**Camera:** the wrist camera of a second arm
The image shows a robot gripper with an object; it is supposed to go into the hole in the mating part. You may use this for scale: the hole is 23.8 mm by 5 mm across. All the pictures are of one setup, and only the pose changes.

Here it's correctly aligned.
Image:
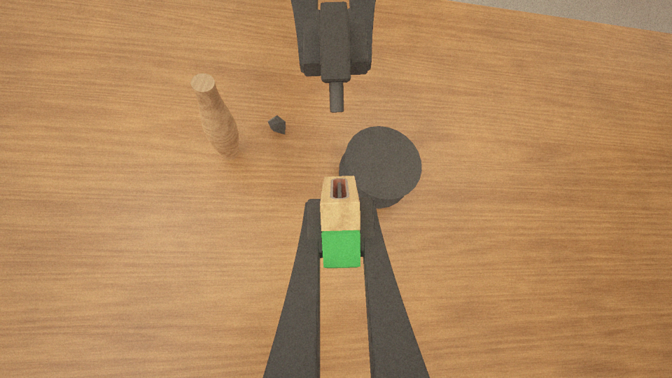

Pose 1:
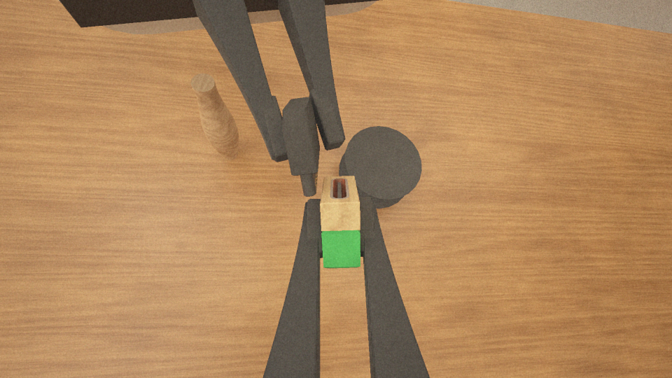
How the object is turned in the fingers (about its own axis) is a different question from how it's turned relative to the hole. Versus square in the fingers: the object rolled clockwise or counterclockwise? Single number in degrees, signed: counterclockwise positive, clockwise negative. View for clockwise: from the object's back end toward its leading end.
-19

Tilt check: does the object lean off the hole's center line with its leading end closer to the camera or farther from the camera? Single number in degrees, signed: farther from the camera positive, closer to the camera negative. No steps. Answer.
6

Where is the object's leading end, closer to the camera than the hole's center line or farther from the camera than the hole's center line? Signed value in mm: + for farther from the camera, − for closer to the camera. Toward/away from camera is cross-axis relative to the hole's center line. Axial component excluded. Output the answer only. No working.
1

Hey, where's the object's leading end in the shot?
[311, 183]

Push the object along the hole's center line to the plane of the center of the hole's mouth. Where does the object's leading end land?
[311, 188]
